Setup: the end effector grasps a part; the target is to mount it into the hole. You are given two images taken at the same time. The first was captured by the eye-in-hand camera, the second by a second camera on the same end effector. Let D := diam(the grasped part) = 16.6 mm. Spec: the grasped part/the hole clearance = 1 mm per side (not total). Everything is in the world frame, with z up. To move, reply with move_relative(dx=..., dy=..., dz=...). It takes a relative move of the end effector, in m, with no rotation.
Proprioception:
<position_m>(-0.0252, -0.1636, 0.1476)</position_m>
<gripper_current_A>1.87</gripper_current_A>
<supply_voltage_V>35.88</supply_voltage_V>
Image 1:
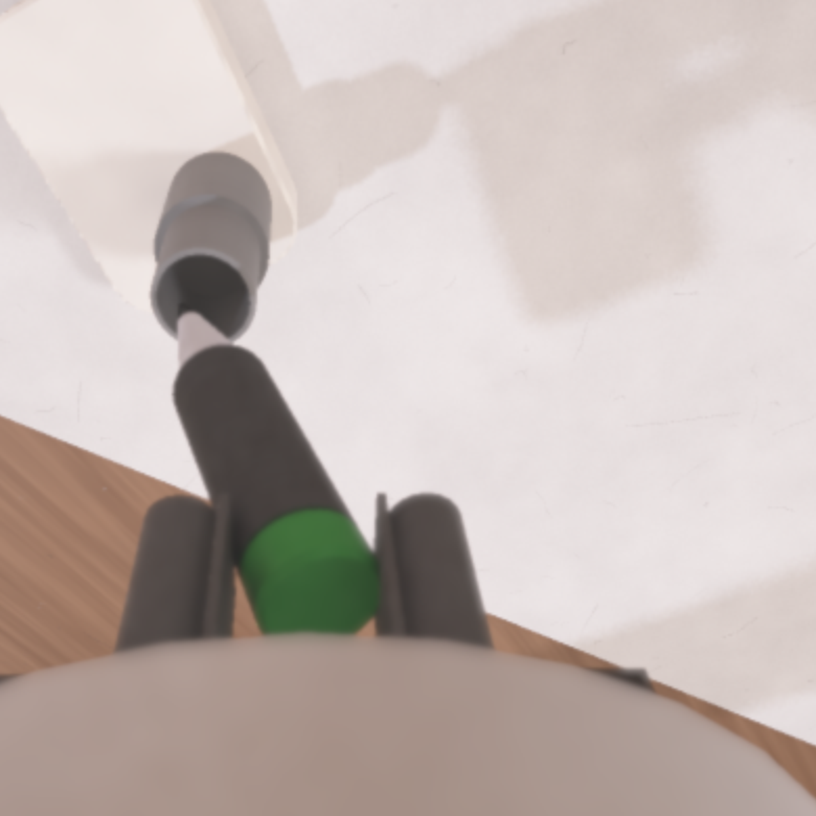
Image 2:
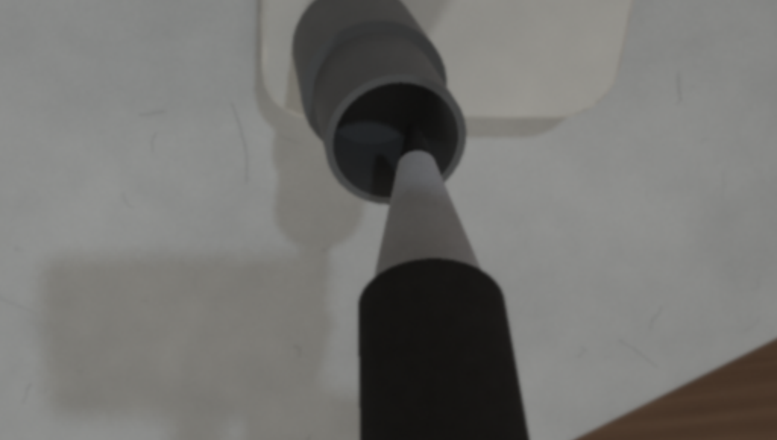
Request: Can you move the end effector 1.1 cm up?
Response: move_relative(dx=0.0000, dy=0.0000, dz=0.0110)

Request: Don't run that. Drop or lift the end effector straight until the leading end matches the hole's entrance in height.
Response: move_relative(dx=0.0000, dy=0.0000, dz=-0.0030)
